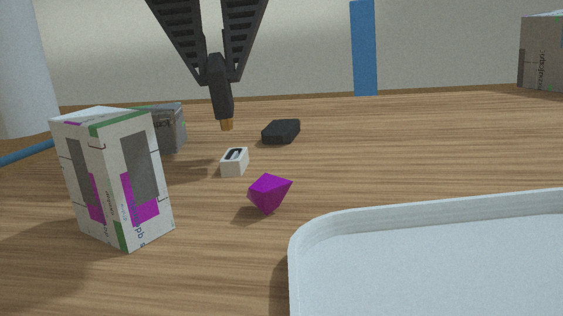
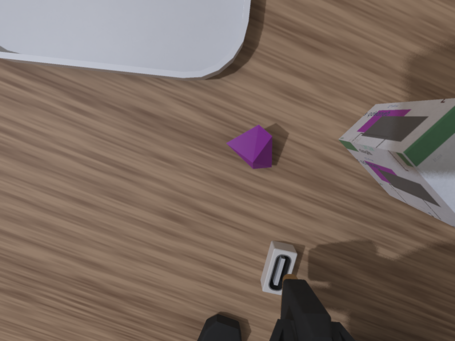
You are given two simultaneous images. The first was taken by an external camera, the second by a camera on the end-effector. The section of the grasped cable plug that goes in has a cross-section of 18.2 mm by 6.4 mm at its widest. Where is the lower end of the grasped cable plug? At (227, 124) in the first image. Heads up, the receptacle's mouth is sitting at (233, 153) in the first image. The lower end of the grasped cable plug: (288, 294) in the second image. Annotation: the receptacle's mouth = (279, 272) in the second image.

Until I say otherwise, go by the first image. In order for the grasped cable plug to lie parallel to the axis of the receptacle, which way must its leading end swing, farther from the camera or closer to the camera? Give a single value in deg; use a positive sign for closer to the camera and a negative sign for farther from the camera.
7.3
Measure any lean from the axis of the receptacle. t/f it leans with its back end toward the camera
true
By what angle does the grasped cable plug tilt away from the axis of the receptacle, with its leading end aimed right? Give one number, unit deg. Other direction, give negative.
2.2
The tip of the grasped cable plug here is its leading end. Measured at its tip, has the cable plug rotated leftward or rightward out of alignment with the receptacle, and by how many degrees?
Rightward, 2.2°
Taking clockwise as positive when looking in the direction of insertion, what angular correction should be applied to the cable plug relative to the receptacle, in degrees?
9.6°
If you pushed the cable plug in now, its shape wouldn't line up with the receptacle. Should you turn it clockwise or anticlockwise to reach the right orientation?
Turn it clockwise.
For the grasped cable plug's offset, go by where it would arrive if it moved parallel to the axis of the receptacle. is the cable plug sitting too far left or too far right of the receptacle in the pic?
too far left
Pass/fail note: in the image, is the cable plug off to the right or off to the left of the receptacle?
Off to the left
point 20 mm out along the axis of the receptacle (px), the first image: (228, 120)
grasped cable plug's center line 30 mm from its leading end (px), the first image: (217, 73)
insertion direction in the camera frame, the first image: [0.11, 0.94, 0.34]
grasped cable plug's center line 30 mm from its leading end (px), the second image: (310, 337)
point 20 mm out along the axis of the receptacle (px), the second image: (288, 297)
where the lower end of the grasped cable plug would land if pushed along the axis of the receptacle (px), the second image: (281, 272)
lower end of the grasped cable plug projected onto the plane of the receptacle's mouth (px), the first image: (232, 154)
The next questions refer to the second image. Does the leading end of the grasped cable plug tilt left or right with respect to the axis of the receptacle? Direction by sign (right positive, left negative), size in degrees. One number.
-4.2
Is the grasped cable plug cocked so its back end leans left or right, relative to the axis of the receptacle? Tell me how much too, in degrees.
right, 4.2 deg
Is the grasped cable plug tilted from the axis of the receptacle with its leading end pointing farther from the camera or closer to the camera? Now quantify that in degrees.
farther, 6.4 deg
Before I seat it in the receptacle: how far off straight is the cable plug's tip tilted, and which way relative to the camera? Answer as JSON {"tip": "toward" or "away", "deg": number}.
{"tip": "away", "deg": 6.4}
